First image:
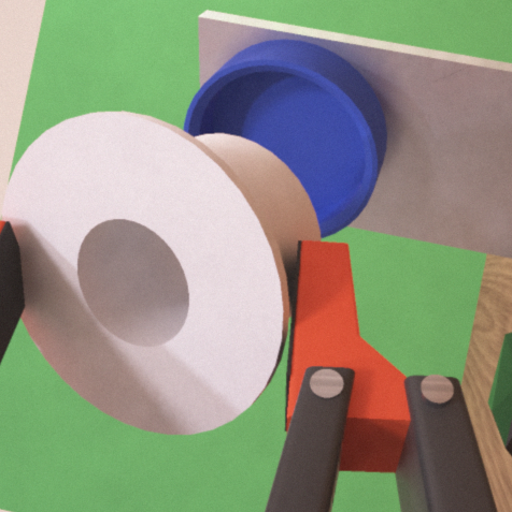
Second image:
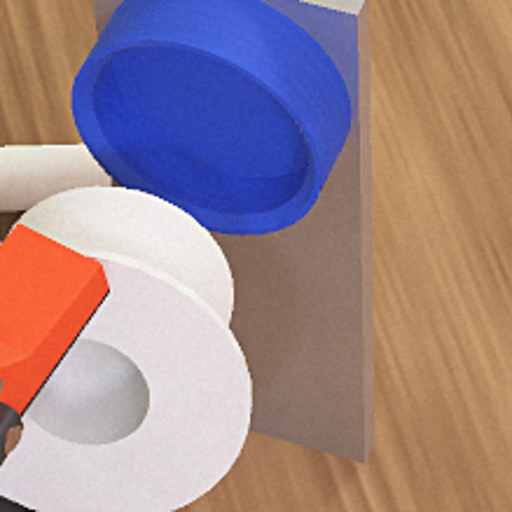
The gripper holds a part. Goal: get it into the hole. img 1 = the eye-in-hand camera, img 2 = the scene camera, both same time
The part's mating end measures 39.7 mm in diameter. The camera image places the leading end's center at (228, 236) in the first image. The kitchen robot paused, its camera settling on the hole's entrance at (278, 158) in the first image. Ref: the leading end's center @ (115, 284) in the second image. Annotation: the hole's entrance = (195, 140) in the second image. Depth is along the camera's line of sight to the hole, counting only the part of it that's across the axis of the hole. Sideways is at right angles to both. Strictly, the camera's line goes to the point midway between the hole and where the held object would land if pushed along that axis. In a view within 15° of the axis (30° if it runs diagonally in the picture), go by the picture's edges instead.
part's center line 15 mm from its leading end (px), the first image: (182, 259)
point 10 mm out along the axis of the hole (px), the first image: (266, 177)
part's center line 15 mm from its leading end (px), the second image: (99, 340)
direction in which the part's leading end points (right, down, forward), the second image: [0.12, -0.49, 0.86]
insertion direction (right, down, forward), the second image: [0.35, -0.64, 0.68]
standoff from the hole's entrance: 0.0347 m
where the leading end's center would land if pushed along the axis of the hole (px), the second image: (195, 139)
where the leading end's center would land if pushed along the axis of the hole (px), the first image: (278, 158)

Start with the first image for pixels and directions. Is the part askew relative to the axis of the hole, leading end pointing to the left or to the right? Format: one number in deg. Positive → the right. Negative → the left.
18

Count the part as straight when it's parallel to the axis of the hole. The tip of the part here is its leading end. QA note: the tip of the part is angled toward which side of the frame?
Right

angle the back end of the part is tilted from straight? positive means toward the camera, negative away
+6°
